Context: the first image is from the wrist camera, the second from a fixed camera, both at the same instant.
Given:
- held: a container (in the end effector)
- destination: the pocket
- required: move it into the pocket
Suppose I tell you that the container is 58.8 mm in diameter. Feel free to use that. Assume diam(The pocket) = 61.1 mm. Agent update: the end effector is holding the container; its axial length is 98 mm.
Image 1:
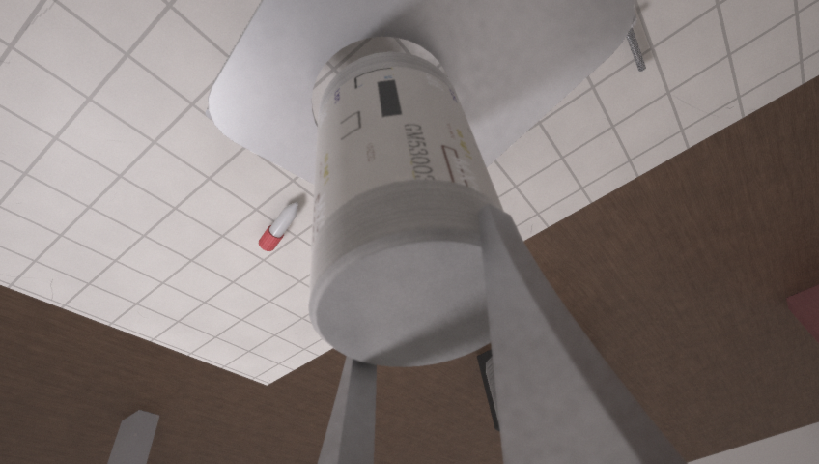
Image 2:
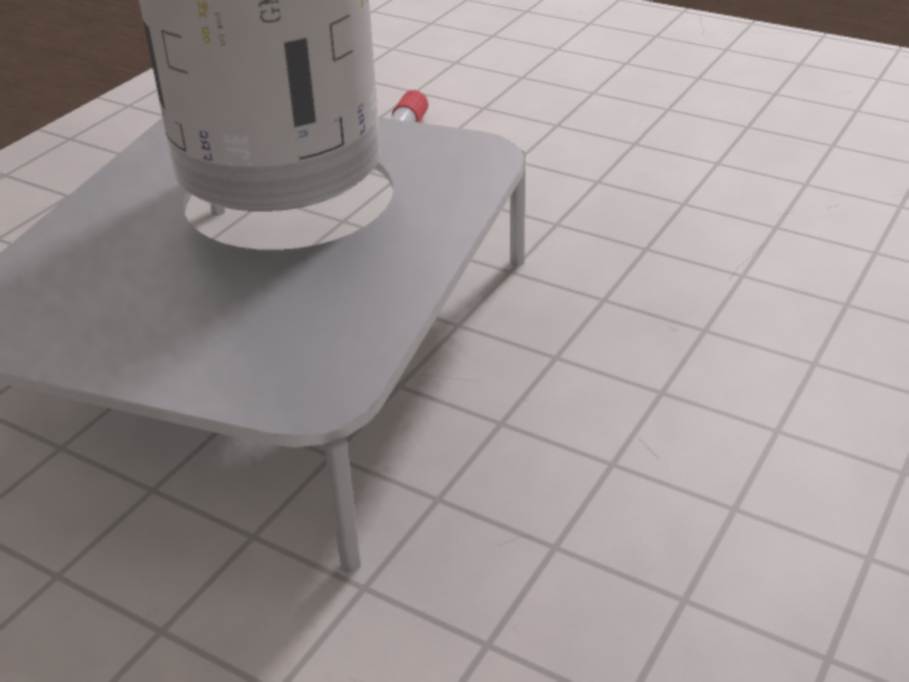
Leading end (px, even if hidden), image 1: [389, 119]
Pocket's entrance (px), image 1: [383, 108]
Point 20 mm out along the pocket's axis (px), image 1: [387, 132]
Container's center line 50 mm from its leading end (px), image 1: [402, 196]
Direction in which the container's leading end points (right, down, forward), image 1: [-0.12, -0.70, 0.71]
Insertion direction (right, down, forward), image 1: [-0.12, -0.70, 0.71]
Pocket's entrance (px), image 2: [289, 192]
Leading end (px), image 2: [278, 162]
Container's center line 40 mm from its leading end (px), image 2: [260, 28]
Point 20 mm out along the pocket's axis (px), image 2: [280, 130]
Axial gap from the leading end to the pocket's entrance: 11 mm
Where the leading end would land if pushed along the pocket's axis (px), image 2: [282, 194]
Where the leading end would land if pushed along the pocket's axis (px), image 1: [387, 107]
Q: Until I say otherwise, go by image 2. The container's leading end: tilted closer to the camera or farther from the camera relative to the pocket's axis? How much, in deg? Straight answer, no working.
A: 0.0°
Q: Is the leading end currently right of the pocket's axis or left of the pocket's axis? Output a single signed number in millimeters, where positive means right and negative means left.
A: -2
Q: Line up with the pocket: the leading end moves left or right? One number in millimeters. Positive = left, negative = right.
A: -2
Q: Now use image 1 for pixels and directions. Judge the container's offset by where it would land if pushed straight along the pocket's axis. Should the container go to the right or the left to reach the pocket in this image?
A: The left
